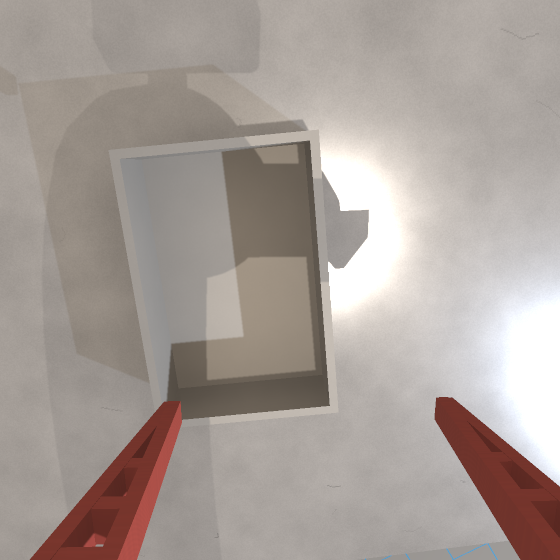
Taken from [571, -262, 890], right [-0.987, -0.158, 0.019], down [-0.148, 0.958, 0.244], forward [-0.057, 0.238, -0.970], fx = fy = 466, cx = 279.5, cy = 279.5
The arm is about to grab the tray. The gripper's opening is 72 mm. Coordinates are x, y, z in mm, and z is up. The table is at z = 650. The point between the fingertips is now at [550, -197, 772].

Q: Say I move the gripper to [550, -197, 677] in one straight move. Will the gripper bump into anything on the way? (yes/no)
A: no

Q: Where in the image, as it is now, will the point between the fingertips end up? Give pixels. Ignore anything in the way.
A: [293, 308]
